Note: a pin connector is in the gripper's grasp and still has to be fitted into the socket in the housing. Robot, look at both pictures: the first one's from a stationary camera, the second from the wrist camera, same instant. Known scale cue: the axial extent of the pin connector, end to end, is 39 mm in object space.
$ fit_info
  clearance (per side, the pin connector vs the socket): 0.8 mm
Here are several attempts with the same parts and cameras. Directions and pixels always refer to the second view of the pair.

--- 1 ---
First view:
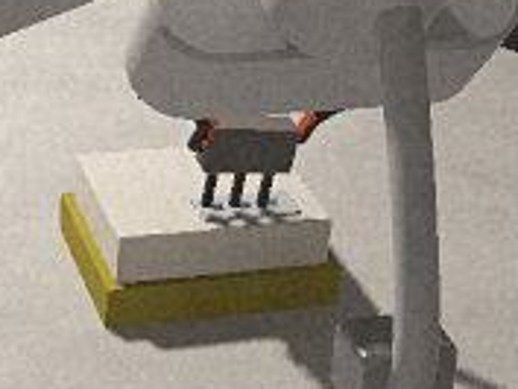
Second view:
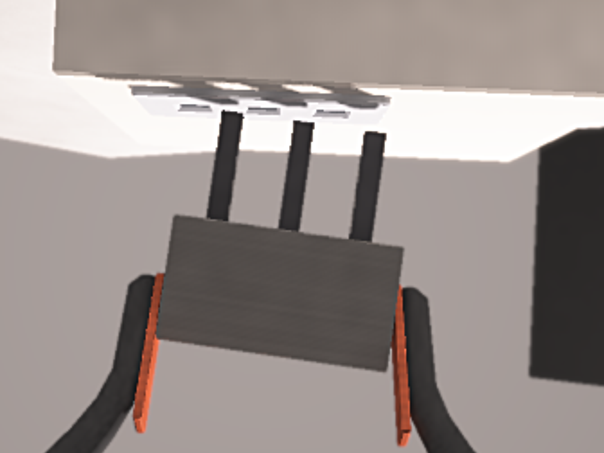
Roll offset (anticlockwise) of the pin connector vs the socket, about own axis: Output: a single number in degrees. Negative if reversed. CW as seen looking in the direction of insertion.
-1

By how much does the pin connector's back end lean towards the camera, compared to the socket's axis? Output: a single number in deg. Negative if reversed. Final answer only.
+2

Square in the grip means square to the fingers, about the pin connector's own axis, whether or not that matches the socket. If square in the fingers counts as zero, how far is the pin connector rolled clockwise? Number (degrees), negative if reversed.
0

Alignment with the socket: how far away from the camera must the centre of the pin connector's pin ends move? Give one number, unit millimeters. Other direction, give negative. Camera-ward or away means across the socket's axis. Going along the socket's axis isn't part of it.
+5.0

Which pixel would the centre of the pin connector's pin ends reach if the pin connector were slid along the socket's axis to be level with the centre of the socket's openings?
[304, 107]

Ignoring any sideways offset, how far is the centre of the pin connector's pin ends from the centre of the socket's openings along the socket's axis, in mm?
2.7 mm

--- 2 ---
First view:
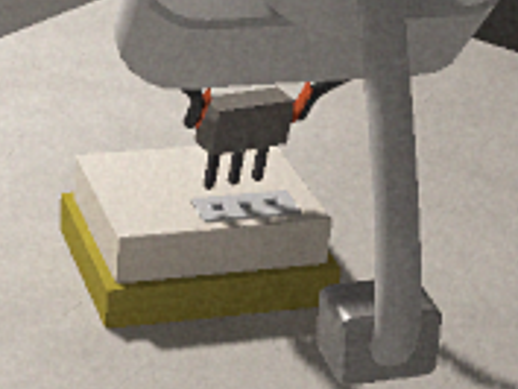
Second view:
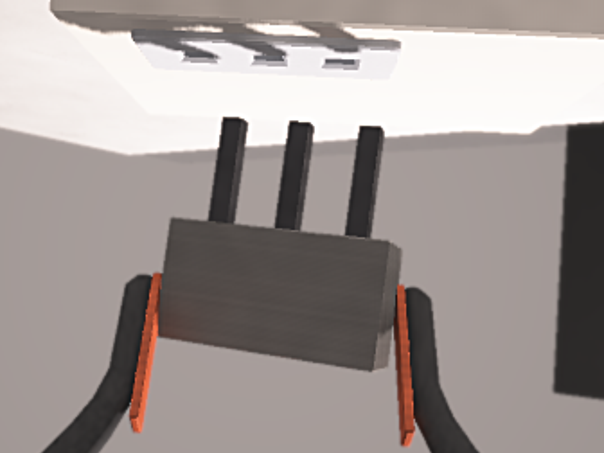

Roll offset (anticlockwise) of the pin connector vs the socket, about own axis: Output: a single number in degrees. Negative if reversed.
+15

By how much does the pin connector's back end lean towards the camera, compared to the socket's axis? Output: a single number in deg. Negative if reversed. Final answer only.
+1

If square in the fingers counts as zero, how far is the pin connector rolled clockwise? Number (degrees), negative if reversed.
-18

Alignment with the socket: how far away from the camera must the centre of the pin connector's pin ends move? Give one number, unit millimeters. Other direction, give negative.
-0.9

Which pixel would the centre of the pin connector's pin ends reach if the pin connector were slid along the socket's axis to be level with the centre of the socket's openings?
[305, 64]

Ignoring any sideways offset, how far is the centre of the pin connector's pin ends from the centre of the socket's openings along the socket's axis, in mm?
10.0 mm

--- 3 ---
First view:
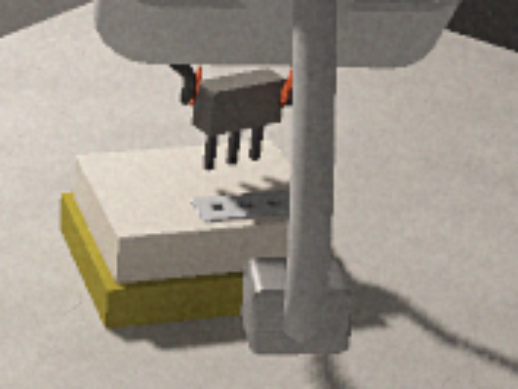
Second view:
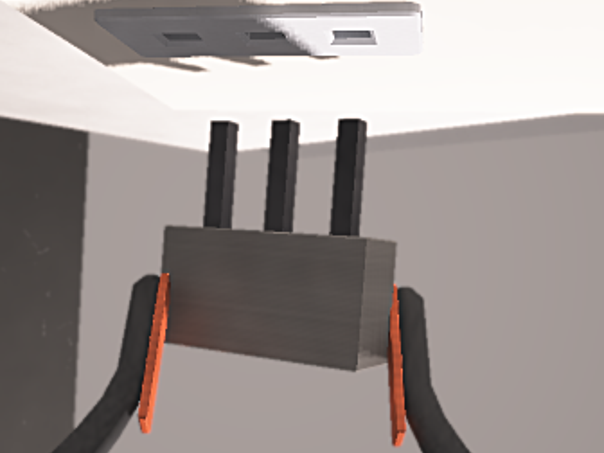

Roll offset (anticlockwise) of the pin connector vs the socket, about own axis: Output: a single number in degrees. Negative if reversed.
+17

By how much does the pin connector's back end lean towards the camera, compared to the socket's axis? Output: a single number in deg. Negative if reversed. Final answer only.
-1

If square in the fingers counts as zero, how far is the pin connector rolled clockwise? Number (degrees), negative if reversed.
-28

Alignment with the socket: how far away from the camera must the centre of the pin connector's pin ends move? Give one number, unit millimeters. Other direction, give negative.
-23.0

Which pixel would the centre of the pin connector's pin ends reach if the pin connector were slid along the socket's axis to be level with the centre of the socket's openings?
[288, 79]

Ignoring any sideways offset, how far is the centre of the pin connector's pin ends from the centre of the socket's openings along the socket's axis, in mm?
7.0 mm

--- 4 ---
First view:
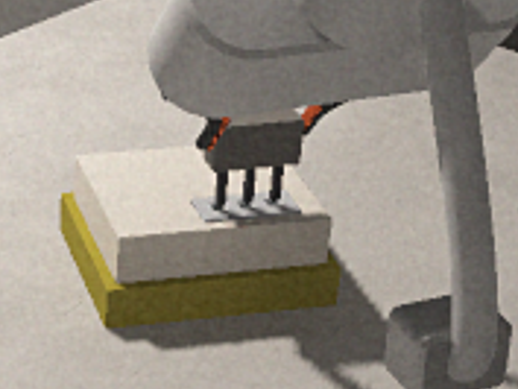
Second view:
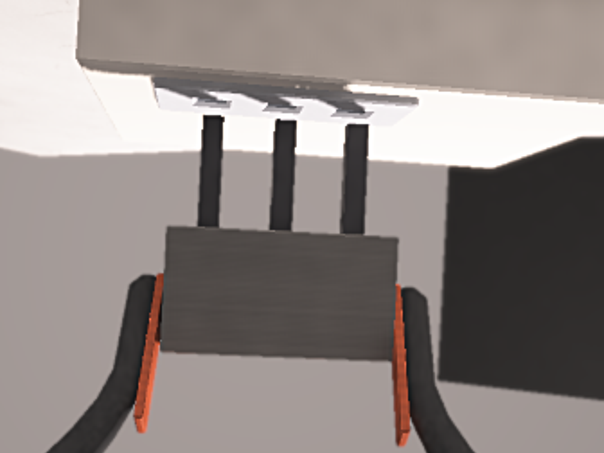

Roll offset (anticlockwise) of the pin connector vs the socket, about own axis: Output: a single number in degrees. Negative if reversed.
+1

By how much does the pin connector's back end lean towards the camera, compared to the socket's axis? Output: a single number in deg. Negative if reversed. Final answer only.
-1

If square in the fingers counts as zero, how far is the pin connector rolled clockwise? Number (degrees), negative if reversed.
+5

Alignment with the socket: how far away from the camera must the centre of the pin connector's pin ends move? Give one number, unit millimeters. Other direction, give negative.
+2.3

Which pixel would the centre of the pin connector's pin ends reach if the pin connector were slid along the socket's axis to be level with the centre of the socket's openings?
[286, 106]

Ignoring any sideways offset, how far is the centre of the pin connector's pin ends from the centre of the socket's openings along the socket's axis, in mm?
2.5 mm

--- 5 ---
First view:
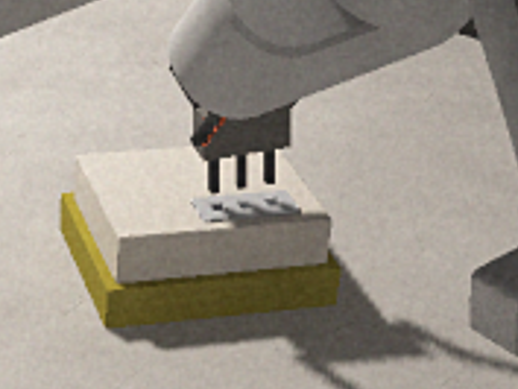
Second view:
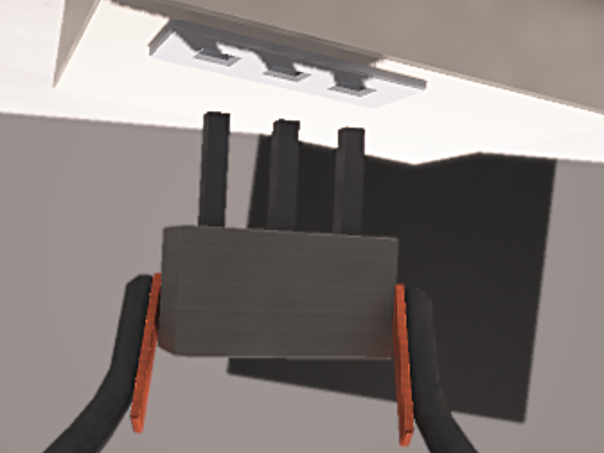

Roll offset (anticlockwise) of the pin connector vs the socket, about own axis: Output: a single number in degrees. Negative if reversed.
+1

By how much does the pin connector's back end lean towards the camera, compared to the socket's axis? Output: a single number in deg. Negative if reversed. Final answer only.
-2

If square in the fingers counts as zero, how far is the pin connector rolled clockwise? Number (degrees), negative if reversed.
+20

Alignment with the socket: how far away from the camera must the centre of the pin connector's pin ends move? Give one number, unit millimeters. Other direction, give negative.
-2.9

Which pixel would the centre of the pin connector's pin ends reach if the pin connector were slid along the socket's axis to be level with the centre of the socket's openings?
[291, 79]

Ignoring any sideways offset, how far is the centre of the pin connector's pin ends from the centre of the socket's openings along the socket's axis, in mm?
7.1 mm
